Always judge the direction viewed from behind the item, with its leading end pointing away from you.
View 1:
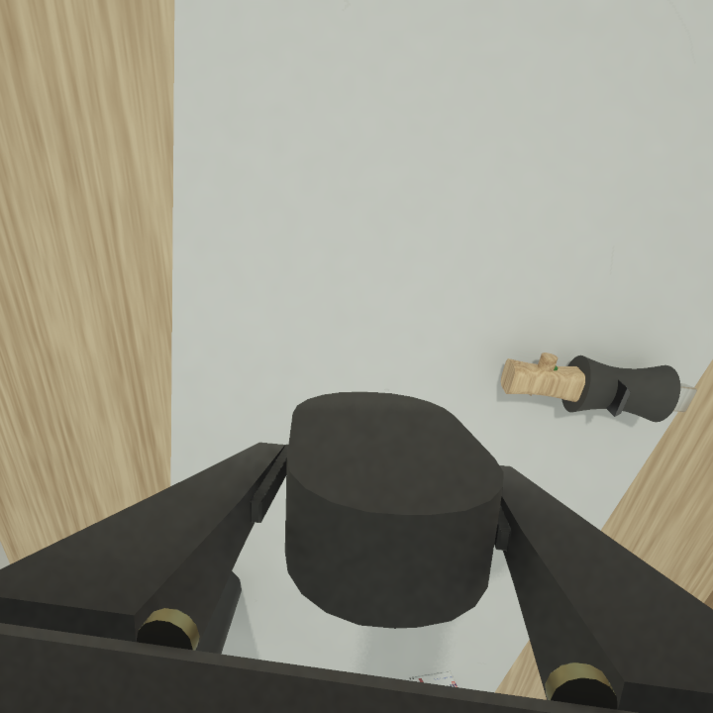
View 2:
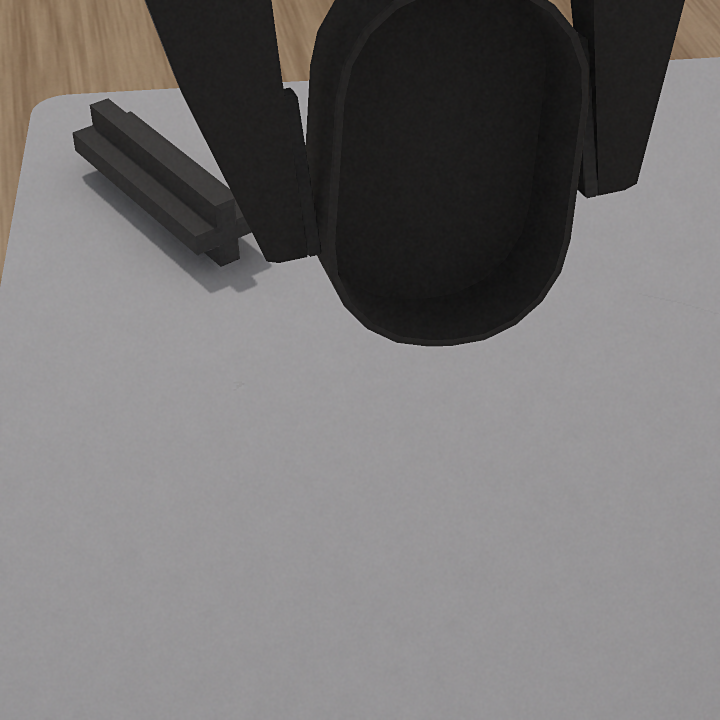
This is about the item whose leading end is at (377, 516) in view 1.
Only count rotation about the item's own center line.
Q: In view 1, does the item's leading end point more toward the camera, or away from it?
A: Away
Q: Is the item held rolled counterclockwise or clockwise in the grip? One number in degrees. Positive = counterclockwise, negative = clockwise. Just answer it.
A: +12
